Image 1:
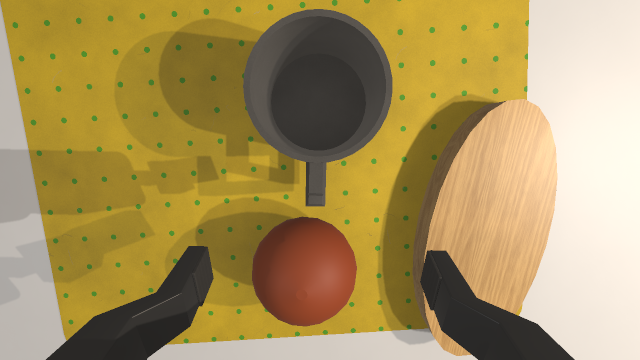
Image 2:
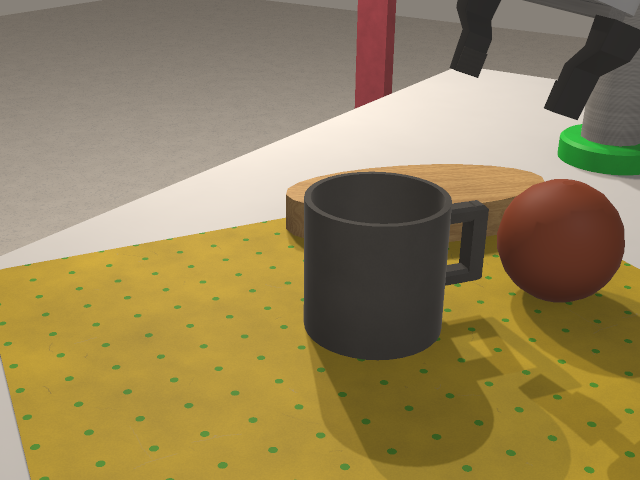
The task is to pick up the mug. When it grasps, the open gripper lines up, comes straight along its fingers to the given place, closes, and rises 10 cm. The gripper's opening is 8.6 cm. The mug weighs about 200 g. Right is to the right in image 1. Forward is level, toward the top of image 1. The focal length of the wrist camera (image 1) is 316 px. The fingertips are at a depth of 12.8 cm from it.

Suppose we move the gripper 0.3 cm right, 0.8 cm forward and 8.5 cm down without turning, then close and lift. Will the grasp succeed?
Yes

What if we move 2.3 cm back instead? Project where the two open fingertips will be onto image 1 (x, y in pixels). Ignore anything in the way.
[213, 314] and [420, 318]

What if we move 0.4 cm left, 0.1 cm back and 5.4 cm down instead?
[236, 226] and [386, 228]
